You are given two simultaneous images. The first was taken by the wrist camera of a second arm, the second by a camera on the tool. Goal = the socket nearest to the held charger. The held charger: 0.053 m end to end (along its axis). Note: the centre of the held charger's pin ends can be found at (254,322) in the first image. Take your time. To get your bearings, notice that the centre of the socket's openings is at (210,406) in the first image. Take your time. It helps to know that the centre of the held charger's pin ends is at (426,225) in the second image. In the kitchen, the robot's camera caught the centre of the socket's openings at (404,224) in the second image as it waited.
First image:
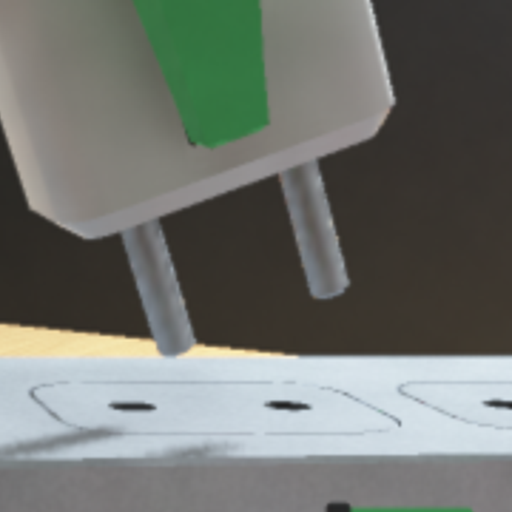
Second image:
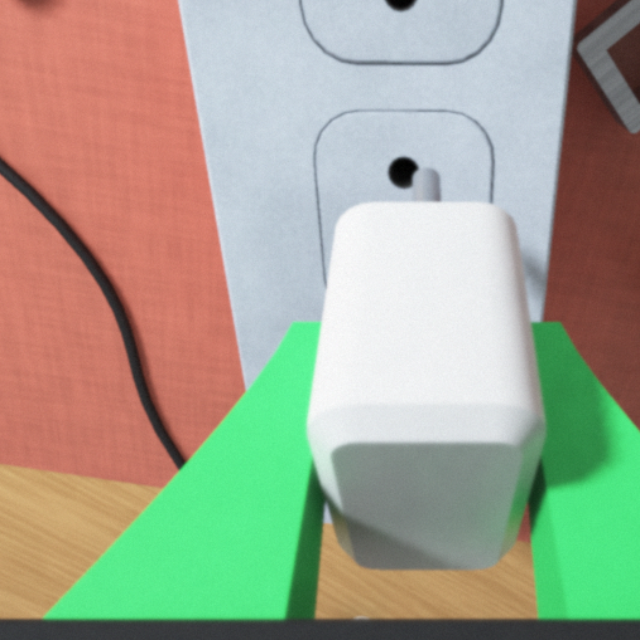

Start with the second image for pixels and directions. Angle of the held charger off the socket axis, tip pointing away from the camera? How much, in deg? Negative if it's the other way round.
-20
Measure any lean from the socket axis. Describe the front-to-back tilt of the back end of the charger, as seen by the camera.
Leaning away from the camera
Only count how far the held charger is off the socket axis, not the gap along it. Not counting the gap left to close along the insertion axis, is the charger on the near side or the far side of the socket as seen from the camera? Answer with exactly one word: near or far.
near
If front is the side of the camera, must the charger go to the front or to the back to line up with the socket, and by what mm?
To the back, 3.9 mm.
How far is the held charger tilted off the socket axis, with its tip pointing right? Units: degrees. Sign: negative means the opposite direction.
-5
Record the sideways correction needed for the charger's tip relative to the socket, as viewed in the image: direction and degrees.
Right, 5°
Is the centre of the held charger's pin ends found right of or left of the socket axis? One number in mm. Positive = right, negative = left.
3.9
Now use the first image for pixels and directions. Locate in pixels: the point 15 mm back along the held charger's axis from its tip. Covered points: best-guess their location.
(218,194)
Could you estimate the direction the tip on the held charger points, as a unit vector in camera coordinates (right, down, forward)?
[0.30, 0.87, 0.39]
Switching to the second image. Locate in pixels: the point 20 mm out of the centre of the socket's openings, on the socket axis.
(396,263)
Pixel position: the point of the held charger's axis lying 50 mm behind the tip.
(426,495)
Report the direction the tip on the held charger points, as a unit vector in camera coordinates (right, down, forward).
[0.00, -0.77, 0.64]
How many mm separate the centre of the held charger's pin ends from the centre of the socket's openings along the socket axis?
10.5 mm
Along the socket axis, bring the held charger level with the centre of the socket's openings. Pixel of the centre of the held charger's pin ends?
(428,207)
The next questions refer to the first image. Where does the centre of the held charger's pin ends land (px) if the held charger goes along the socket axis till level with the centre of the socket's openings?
(248,413)
